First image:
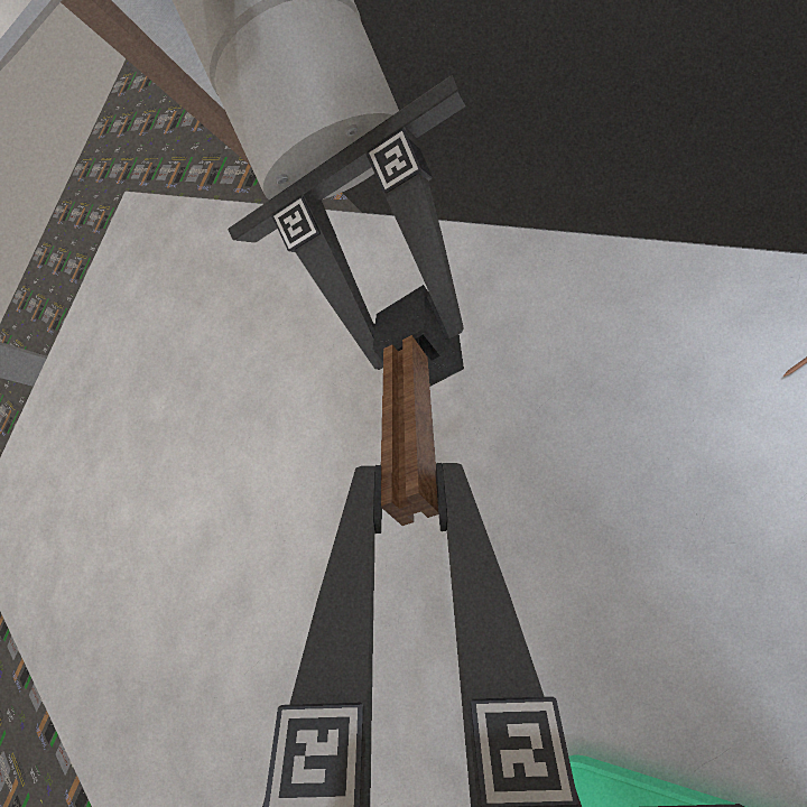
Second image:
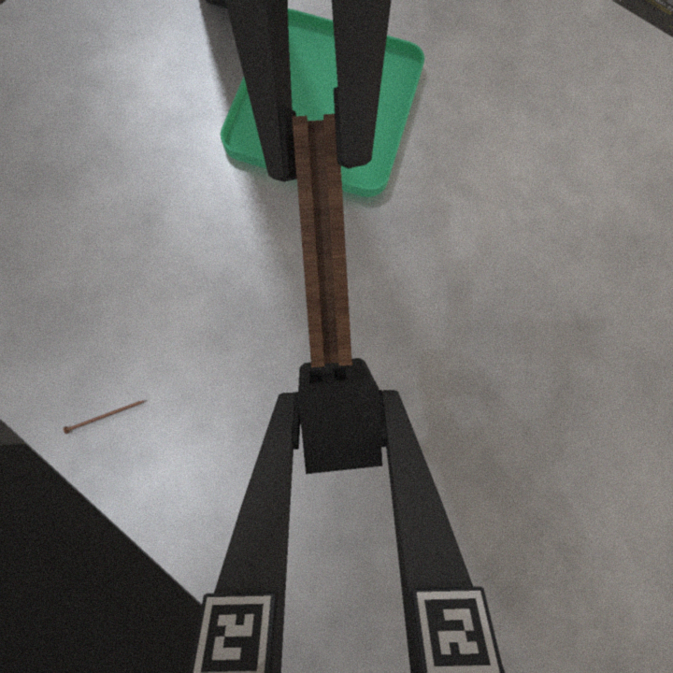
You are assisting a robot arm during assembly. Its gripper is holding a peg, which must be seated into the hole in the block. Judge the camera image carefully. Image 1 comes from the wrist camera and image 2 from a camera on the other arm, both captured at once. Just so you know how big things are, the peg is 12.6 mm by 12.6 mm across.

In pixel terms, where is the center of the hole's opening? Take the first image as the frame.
(418, 352)
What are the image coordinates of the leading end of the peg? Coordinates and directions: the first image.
(405, 353)
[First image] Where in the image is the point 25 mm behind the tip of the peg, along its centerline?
(407, 397)
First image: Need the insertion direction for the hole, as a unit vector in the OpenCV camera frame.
[0.01, -0.67, 0.74]
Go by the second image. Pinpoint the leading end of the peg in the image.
(332, 361)
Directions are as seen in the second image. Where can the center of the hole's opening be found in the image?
(328, 375)
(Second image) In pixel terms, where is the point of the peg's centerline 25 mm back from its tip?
(326, 283)
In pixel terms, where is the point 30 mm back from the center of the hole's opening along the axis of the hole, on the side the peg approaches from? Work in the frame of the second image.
(321, 288)
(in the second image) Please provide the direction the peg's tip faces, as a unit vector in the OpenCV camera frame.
[0.06, 0.98, 0.18]
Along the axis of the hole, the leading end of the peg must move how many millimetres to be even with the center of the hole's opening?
7.1 mm
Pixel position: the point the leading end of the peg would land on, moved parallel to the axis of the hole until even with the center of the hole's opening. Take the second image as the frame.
(333, 381)
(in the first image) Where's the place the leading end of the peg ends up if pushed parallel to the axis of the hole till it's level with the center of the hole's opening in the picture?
(405, 342)
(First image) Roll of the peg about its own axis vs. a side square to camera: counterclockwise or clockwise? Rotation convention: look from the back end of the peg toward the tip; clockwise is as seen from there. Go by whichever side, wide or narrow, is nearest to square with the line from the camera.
Counterclockwise
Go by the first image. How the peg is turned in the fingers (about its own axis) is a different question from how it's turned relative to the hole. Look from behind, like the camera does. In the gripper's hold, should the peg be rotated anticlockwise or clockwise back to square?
It should be rotated clockwise by 29 degrees.
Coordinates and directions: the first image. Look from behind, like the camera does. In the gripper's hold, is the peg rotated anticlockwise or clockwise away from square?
It's rotated anticlockwise by 29 degrees.
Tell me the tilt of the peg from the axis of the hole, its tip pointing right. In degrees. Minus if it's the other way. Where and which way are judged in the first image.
-1
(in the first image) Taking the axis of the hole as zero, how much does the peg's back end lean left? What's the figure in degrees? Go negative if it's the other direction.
-1
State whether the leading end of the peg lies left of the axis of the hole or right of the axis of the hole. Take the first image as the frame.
Left
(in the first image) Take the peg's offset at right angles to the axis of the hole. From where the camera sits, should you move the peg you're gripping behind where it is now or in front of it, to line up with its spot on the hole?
Behind
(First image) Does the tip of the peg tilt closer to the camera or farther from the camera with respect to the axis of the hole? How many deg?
3° closer
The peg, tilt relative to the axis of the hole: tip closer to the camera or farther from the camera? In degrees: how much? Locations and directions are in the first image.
3° closer
